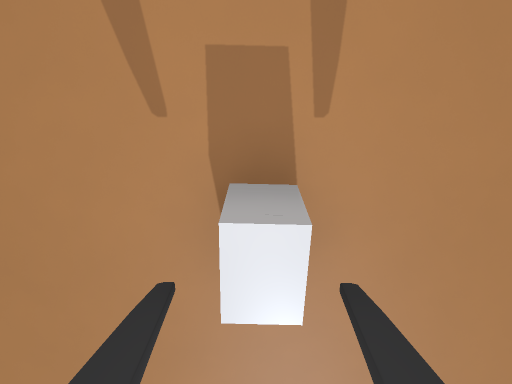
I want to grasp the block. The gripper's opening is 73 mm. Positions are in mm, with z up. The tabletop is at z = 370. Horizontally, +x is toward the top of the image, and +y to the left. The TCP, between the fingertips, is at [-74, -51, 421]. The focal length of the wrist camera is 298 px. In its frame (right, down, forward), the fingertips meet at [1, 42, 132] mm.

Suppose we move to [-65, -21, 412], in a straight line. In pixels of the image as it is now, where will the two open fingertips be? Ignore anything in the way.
[113, 257] and [271, 257]

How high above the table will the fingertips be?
42 mm

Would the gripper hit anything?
Yes
